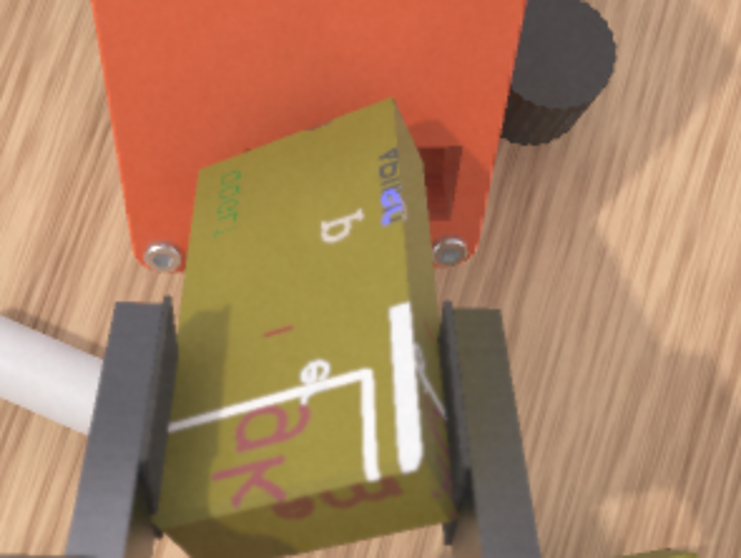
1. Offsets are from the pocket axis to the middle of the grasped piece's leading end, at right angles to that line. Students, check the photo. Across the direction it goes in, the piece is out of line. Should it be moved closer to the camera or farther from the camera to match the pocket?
Farther

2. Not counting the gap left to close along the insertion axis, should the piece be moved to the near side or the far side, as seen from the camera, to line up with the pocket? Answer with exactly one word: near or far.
far

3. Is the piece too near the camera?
Yes

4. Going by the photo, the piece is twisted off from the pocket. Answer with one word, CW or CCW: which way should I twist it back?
CW

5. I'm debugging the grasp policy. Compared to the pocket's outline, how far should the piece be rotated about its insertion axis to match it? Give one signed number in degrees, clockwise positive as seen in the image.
25°

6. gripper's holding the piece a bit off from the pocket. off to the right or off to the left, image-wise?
to the left

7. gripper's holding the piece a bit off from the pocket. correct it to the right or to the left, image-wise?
to the right

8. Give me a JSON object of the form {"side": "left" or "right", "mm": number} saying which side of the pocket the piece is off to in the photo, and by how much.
{"side": "left", "mm": 6}

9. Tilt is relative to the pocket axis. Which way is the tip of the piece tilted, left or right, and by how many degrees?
Right, 3 degrees

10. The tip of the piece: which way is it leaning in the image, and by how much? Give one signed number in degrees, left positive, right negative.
-3°

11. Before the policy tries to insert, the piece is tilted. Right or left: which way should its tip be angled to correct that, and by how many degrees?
Left, 3 degrees

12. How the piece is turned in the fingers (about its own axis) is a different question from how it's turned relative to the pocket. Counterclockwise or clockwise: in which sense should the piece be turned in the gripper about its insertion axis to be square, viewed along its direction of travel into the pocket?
Clockwise

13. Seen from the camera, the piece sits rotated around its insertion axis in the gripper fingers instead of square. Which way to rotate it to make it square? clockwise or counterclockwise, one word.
clockwise
